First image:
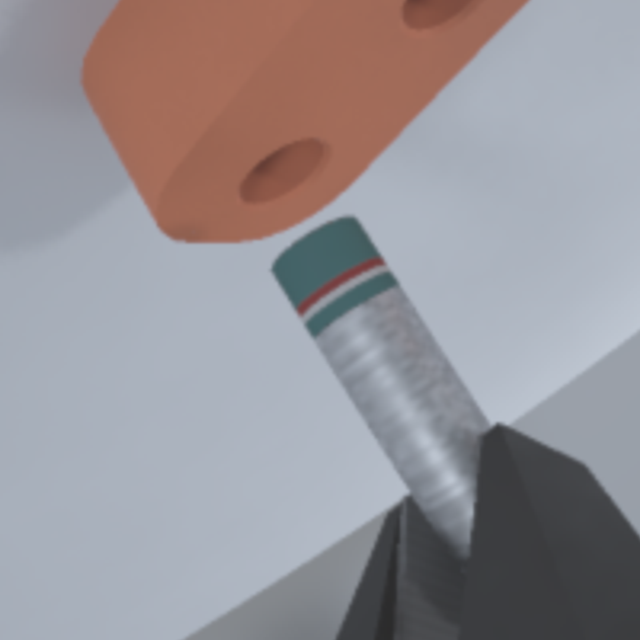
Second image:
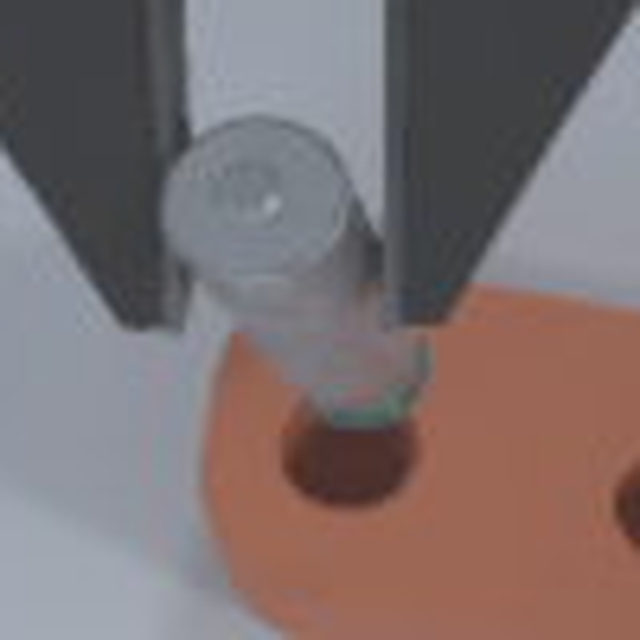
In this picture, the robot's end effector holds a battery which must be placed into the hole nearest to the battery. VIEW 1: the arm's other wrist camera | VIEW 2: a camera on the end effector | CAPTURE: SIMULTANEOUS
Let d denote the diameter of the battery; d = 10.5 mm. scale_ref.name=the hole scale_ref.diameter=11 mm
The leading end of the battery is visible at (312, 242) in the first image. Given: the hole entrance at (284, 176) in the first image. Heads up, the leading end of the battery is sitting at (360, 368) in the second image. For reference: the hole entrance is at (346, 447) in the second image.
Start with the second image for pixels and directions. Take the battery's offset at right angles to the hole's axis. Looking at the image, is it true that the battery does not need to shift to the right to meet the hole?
Yes
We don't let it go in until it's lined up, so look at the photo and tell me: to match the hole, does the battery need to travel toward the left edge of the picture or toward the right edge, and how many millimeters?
Toward the left edge, 1.2 mm
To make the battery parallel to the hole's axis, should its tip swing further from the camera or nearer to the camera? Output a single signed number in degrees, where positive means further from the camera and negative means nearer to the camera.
-6
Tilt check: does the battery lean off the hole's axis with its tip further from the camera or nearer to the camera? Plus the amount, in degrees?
Further, 6°
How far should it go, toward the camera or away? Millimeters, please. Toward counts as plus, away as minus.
+3.6 mm
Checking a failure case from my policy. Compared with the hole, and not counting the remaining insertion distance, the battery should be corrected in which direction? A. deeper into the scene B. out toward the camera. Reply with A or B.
B
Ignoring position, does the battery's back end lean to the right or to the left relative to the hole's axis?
Left
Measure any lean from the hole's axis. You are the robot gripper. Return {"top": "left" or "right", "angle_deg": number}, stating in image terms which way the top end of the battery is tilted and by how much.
{"top": "left", "angle_deg": 7}
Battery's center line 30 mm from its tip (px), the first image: (470, 489)
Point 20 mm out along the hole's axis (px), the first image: (381, 319)
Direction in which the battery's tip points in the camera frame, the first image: [-0.54, -0.82, 0.18]
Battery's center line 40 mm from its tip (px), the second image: (265, 217)
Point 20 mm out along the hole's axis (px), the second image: (343, 368)
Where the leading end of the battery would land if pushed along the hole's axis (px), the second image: (360, 406)
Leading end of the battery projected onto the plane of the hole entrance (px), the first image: (265, 171)
